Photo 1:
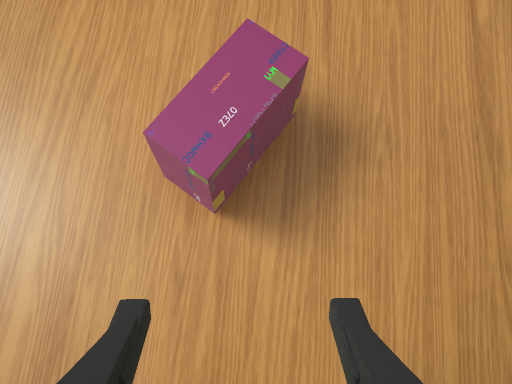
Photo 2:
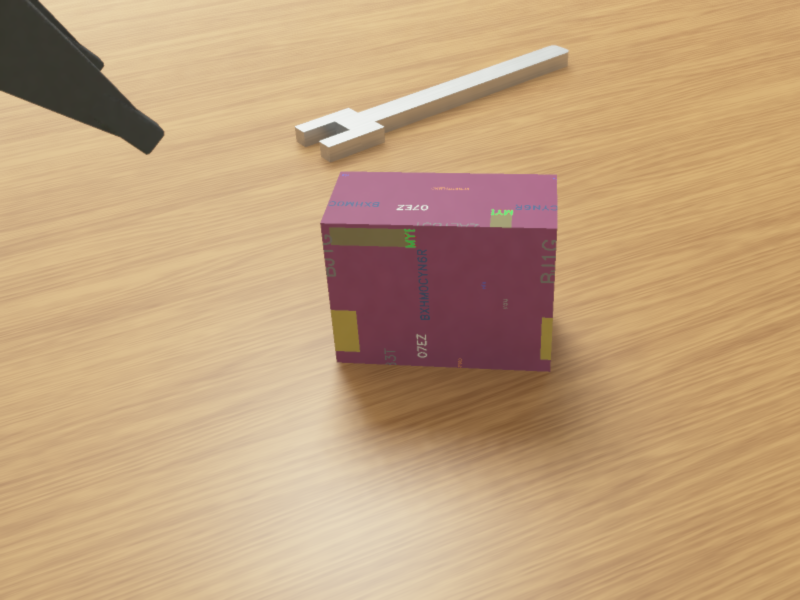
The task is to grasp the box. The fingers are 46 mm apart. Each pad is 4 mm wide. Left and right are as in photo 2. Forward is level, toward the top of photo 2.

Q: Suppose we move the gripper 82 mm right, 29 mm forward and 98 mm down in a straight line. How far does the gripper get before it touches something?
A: About 85 mm
